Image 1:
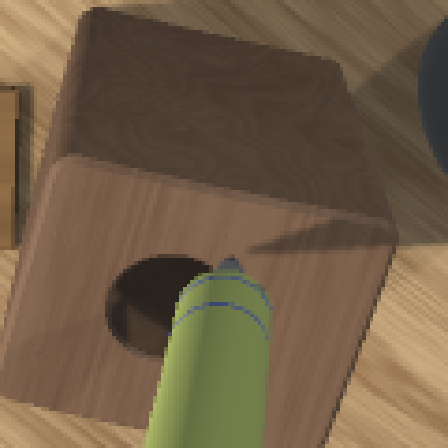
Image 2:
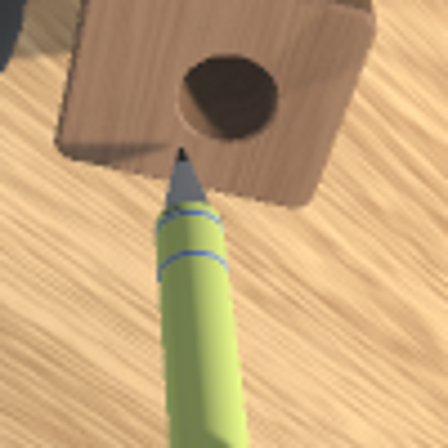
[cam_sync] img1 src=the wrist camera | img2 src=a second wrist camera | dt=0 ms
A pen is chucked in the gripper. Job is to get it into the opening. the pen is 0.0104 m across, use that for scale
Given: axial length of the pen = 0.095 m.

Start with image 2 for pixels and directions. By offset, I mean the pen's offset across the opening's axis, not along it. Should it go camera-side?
Yes.
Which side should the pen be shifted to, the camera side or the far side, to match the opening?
The camera side, 8.3 mm.
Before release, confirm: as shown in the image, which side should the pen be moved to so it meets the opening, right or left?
Right
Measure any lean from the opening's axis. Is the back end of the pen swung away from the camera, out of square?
Yes
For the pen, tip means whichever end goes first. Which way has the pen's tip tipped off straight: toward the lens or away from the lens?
Toward the lens, by 7°.
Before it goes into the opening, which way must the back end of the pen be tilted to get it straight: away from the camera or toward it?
The back end must be tilted 7° toward the camera.
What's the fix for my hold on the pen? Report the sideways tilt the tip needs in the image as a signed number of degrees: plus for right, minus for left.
5°
